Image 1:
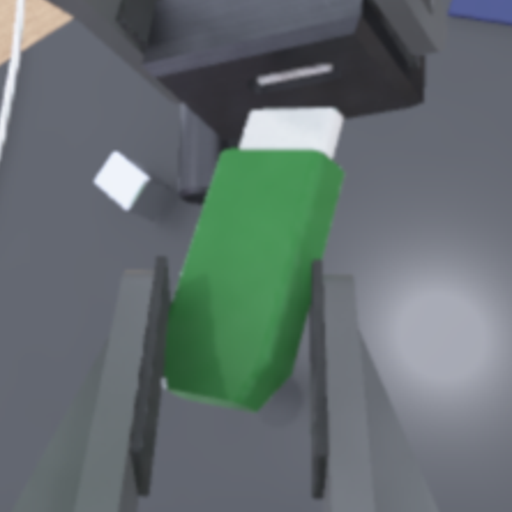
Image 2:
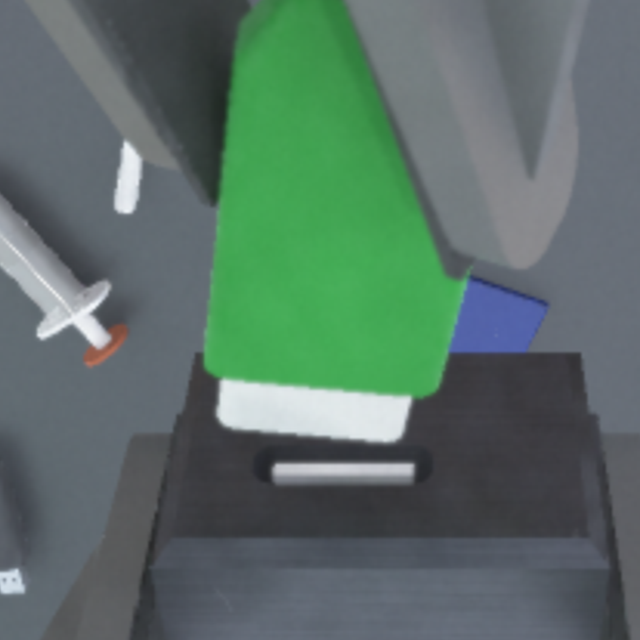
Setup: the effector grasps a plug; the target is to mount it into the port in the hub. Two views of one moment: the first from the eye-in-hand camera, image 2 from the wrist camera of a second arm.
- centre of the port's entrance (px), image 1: (293, 79)
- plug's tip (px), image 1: (296, 114)
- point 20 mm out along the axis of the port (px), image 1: (279, 185)
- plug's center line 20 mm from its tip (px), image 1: (261, 229)
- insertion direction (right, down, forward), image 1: [0.11, -0.83, 0.55]
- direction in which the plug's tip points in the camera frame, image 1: [0.27, -0.85, 0.45]
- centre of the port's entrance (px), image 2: (343, 463)
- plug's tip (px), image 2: (311, 419)
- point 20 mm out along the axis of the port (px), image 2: (333, 314)
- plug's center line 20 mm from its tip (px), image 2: (341, 257)
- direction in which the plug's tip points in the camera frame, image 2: [-0.18, 0.79, 0.59]
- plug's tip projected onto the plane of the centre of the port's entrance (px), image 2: (316, 478)
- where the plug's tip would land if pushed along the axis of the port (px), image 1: (301, 71)
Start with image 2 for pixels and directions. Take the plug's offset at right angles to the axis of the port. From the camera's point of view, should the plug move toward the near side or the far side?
Toward the far side.
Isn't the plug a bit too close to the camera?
Yes
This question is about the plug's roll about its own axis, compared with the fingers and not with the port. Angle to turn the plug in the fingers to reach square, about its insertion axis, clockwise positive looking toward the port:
+33°
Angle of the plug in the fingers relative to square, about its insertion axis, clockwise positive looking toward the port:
-33°
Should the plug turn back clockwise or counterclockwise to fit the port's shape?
clockwise
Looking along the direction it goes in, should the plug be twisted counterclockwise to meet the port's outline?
No.
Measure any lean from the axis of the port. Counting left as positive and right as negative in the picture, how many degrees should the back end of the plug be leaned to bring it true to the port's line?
10°
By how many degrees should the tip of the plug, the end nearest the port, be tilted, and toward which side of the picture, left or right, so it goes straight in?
10° to the right
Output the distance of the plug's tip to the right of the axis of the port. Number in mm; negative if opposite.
-2.7
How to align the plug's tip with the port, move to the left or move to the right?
right
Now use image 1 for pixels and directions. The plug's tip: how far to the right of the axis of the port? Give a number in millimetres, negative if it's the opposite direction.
1.2
